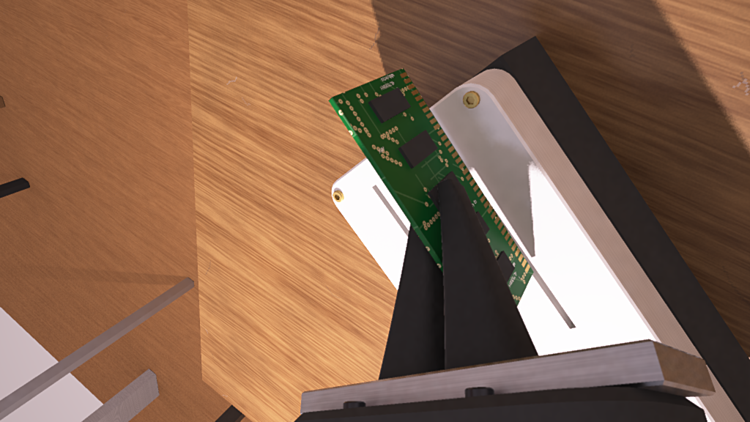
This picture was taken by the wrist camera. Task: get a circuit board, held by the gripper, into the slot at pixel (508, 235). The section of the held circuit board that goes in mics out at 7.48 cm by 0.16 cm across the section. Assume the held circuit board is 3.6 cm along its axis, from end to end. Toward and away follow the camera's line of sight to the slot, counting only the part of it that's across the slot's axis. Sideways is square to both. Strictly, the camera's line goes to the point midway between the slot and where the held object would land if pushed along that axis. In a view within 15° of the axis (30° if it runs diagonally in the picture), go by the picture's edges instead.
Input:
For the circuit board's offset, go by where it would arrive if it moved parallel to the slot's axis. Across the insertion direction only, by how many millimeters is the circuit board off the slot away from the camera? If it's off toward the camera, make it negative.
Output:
-12.2 mm

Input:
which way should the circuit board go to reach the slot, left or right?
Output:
right

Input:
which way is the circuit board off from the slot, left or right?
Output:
left

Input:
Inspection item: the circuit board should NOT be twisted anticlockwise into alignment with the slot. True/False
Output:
False

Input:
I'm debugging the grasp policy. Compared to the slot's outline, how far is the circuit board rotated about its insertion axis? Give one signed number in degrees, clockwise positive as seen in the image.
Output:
2°

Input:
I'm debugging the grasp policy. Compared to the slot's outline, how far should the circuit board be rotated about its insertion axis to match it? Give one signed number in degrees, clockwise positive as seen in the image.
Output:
-2°
